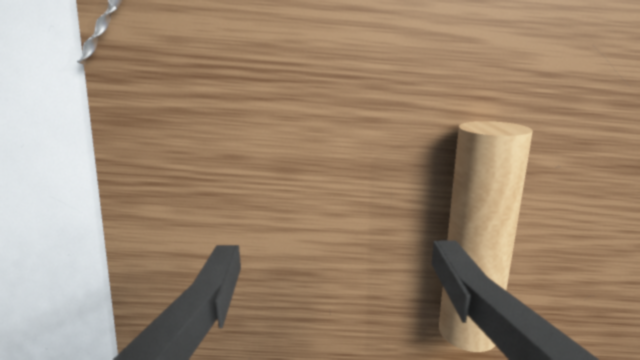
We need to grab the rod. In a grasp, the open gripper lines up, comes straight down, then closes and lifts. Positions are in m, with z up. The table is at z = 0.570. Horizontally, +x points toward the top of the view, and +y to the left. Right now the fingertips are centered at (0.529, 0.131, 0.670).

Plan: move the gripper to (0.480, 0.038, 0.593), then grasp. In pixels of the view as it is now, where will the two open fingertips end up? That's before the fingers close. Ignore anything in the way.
(420, 261) and (540, 259)

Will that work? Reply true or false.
true
